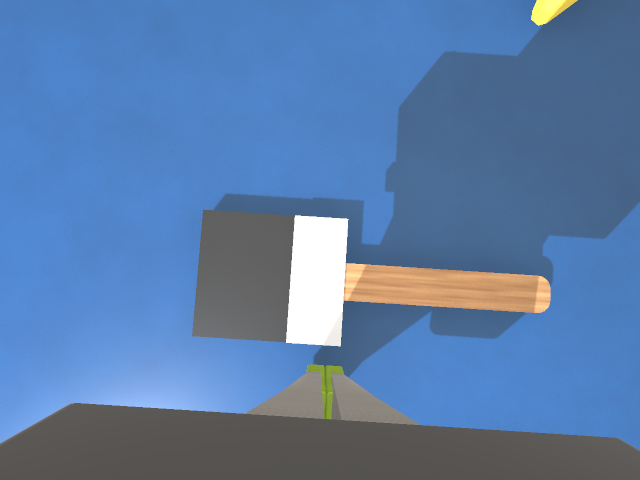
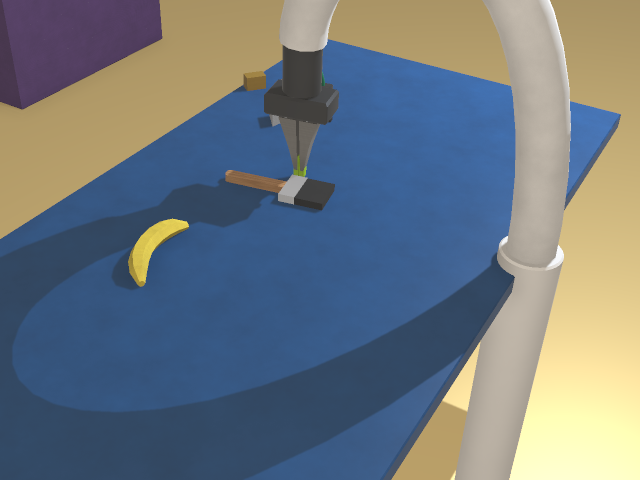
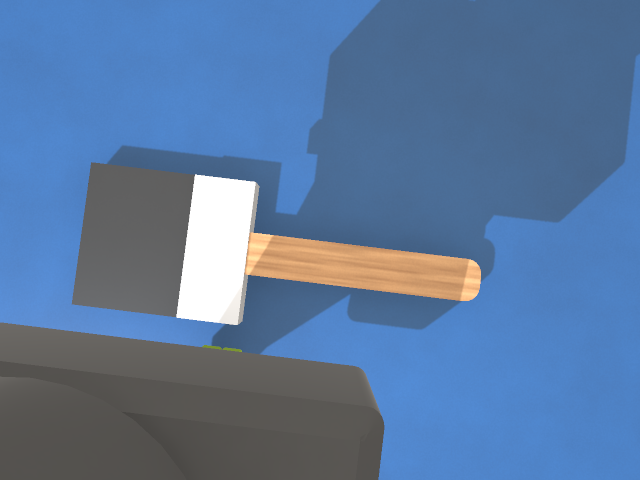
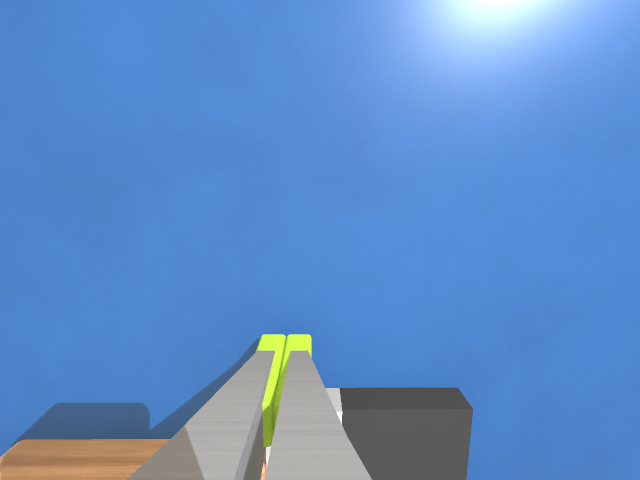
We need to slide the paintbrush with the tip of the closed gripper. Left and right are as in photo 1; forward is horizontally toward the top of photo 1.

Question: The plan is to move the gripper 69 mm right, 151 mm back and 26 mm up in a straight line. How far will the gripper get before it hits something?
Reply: All the way
